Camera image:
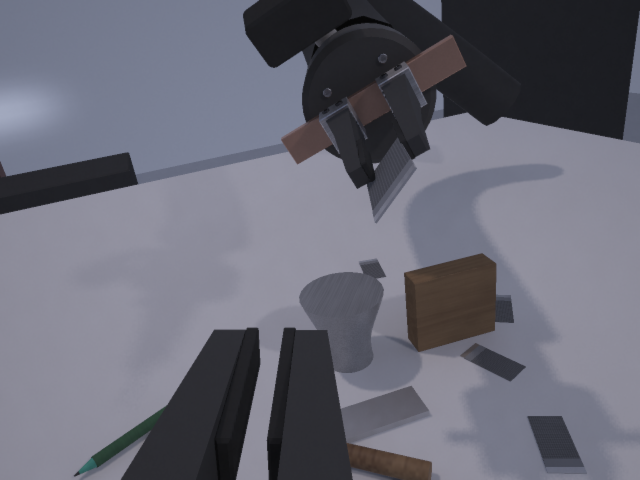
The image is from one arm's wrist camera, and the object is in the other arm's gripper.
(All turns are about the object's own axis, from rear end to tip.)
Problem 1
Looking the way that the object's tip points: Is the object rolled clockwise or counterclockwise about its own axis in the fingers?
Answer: Clockwise

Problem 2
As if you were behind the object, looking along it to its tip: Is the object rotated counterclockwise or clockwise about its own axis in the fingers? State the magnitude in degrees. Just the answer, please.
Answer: Clockwise, 27 degrees

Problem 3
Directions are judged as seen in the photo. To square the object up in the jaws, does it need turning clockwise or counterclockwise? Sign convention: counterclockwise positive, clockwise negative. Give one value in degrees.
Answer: -27

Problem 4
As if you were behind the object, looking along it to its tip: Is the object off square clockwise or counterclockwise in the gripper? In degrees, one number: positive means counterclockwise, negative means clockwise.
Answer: -27
